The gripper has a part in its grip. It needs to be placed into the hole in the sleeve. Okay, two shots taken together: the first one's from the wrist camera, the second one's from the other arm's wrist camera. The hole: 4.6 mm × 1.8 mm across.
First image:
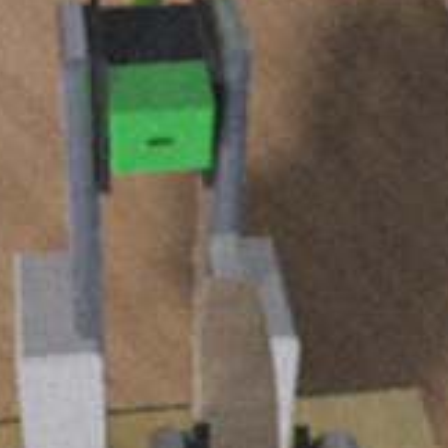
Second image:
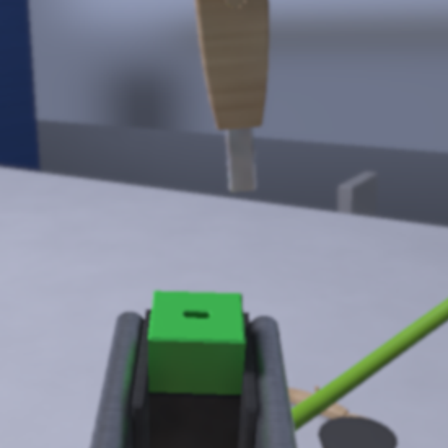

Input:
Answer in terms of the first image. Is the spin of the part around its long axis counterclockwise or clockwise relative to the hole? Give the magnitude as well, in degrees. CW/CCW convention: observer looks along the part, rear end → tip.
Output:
3° counterclockwise
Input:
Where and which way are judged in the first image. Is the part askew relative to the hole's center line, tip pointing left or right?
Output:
Right
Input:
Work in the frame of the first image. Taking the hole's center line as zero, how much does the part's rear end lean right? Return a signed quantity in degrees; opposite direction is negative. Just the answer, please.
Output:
-5
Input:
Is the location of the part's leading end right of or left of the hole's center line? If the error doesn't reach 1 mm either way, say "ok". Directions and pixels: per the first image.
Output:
Right
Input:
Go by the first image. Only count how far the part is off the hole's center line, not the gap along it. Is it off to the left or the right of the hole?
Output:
right
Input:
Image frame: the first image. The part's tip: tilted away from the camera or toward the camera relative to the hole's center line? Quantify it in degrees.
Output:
7° away
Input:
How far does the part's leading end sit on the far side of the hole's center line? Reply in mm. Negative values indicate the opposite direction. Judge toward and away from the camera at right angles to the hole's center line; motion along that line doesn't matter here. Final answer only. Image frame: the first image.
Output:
-1.3
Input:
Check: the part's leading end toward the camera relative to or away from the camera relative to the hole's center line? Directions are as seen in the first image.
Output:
Toward
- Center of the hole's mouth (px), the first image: (162, 142)
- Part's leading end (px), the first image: (225, 237)
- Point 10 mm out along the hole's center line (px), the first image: (169, 187)
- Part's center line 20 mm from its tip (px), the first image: (232, 337)
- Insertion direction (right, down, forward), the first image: [-0.13, -0.71, 0.69]
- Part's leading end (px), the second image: (243, 189)
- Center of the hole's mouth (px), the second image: (197, 314)
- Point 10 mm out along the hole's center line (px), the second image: (198, 266)
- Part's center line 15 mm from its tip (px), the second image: (237, 97)
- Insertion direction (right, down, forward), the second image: [-0.01, 0.87, 0.50]
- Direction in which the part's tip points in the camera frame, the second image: [0.09, 0.91, 0.40]
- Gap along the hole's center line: 23.3 mm
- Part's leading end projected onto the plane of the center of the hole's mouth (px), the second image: (235, 306)
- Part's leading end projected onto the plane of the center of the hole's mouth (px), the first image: (204, 129)
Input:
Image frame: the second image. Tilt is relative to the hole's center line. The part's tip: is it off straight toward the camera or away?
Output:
Toward, by 6°.
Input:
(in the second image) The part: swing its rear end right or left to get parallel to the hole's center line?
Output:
Right
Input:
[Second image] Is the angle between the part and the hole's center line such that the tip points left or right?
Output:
Right
